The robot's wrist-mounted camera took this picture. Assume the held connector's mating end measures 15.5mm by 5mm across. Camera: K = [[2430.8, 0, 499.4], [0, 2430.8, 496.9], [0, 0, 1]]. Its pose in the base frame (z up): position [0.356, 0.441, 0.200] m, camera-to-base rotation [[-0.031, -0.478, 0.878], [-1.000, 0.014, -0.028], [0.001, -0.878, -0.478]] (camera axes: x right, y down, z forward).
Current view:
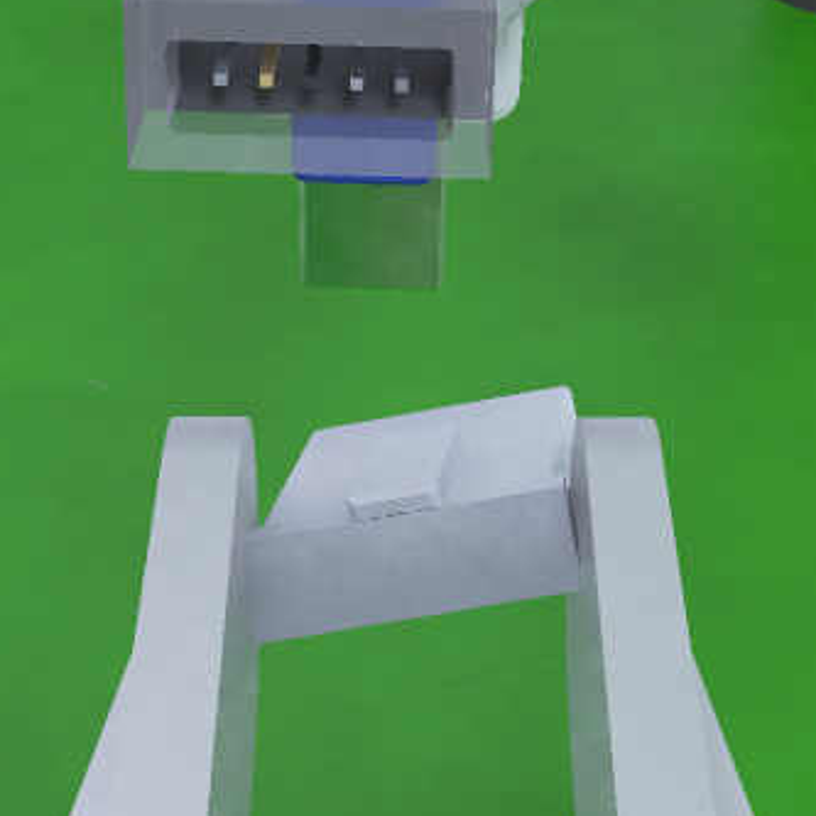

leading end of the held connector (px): (448, 447)
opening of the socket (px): (310, 91)
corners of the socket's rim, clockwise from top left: (164, 39), (455, 48), (452, 141), (166, 132)
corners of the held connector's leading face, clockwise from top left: (310, 430), (570, 383), (586, 465), (329, 510)
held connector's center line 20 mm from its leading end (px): (410, 558)
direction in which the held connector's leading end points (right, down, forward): [0.08, -0.30, 0.95]
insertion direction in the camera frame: [-0.03, -0.46, 0.89]
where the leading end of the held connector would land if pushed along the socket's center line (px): (448, 439)
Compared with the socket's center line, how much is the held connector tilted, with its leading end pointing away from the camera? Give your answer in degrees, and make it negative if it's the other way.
+10
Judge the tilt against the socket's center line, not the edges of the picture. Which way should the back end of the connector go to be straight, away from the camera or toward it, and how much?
Away from the camera, 10 degrees.
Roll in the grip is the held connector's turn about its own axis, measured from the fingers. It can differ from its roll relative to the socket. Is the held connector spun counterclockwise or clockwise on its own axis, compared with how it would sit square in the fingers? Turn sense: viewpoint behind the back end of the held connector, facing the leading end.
counterclockwise
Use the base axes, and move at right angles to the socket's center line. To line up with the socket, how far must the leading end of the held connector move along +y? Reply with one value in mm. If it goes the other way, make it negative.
+7
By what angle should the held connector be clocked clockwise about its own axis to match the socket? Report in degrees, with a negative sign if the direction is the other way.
+14
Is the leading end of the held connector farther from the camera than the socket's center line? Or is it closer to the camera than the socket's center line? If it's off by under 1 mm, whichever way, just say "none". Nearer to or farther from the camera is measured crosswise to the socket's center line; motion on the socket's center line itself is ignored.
farther
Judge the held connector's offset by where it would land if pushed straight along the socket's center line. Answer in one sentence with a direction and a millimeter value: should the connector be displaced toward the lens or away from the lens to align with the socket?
It should be displaced 21 mm toward the lens.
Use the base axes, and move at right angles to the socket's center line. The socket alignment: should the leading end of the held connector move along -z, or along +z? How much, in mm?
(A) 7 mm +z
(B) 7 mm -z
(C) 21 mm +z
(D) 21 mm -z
C
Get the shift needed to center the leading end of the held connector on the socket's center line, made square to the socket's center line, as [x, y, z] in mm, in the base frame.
[0.4, 7.3, 21.3]
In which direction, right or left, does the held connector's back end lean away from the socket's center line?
left
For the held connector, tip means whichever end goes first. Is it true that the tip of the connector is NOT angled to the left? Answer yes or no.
yes
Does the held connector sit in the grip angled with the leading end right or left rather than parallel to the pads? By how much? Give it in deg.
right, 6°
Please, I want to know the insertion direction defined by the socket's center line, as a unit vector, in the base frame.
[1.00, 0.00, -0.02]
